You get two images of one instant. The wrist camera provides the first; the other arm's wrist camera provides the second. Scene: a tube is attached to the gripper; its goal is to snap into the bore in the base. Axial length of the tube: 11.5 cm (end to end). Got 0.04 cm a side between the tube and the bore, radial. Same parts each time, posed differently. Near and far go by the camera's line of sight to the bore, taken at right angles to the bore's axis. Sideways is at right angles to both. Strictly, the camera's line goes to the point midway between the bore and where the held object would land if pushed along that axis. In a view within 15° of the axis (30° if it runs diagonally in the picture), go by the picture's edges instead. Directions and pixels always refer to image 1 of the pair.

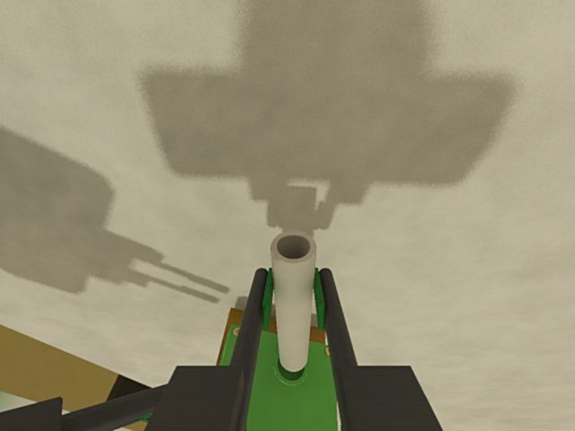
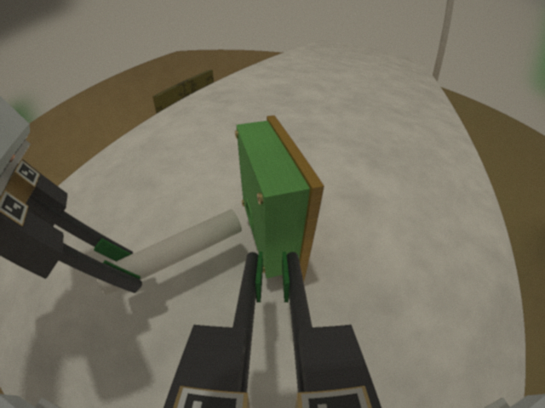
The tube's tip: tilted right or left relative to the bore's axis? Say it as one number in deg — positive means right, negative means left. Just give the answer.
18
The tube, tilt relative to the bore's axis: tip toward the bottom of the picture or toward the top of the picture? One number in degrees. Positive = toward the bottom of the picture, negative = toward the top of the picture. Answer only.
1
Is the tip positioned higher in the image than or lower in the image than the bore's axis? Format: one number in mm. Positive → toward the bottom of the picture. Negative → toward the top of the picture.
-1.7
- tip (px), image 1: (293, 356)

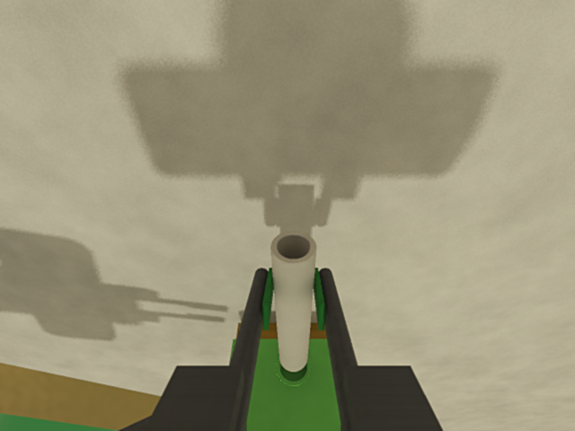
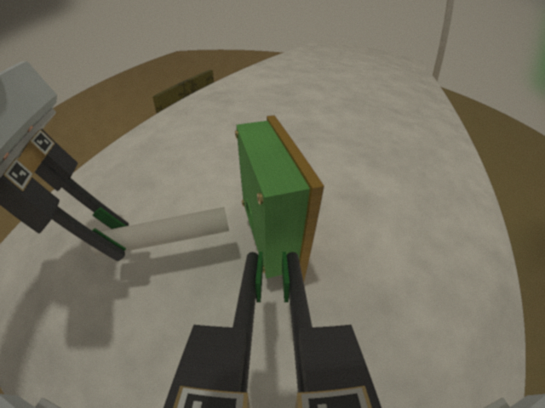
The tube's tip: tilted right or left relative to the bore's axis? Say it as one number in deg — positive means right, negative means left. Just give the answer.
0
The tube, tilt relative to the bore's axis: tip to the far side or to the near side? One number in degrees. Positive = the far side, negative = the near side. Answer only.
0
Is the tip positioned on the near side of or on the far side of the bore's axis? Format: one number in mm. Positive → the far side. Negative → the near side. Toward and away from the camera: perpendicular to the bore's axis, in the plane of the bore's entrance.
0.0
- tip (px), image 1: (293, 356)

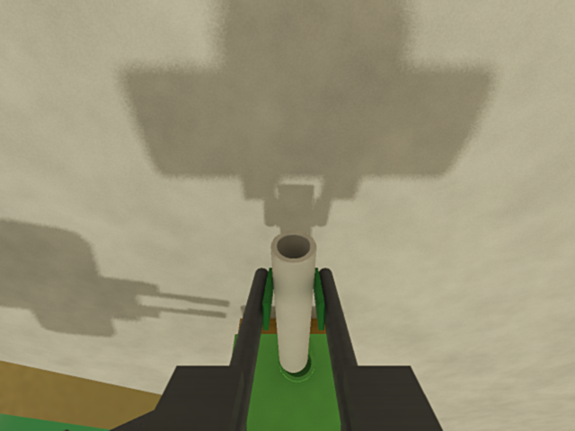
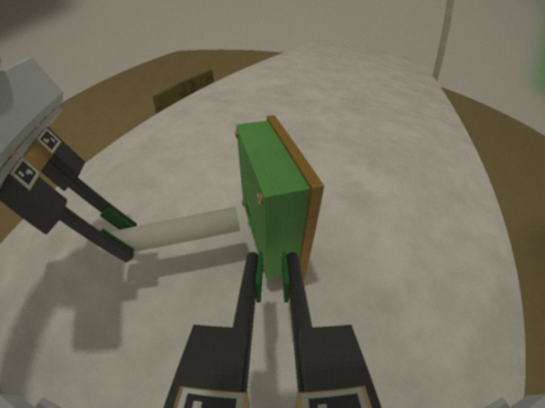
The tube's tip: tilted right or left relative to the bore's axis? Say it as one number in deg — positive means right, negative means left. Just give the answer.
0
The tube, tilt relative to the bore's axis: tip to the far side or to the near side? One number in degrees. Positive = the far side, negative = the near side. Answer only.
0
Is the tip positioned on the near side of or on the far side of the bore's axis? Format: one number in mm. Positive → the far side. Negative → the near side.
-0.8
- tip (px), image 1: (293, 357)

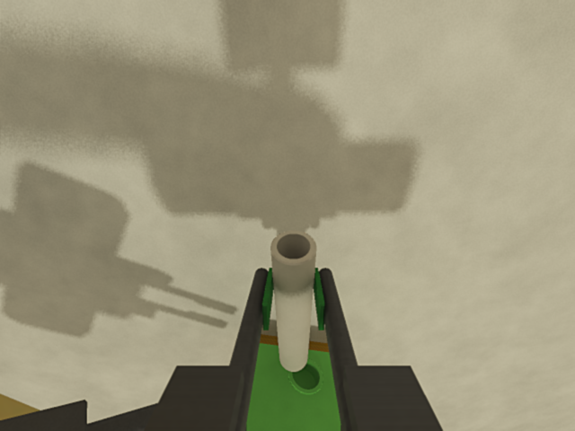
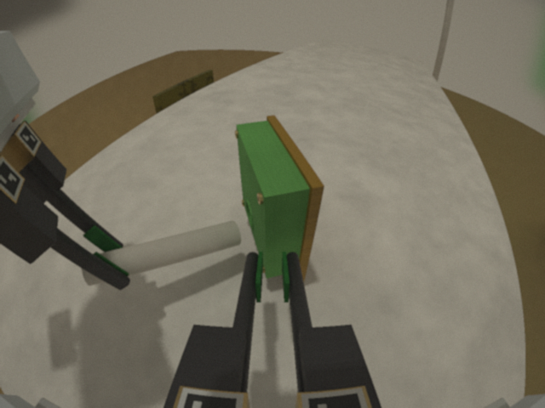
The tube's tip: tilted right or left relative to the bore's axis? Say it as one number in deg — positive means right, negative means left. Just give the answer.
8
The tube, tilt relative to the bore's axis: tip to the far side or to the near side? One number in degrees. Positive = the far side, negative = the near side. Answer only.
17
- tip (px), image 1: (293, 356)
